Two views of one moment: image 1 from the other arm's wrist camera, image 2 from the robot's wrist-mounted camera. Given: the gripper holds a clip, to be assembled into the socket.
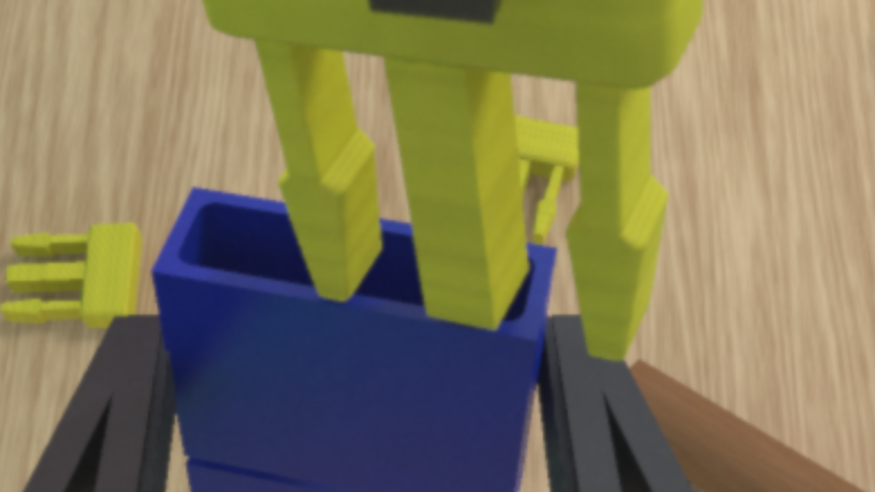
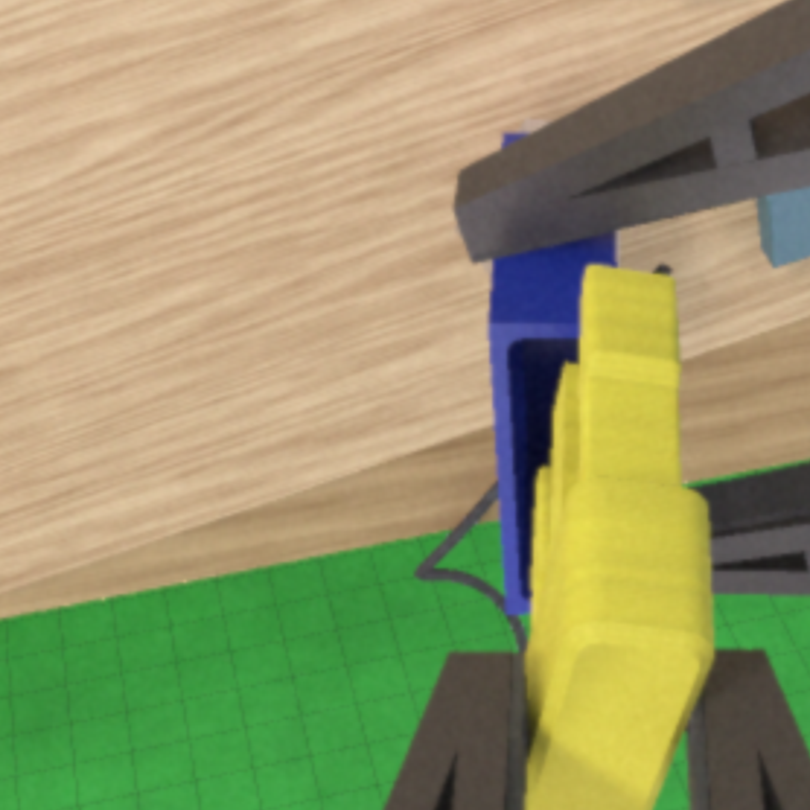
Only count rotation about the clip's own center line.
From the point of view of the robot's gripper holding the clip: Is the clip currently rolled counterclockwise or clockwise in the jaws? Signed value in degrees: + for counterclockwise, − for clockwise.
-11
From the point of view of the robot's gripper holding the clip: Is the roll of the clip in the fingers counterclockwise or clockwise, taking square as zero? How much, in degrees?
Clockwise, 11 degrees
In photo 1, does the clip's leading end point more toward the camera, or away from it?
Away
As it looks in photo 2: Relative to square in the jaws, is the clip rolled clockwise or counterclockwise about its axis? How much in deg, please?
Clockwise, 11 degrees
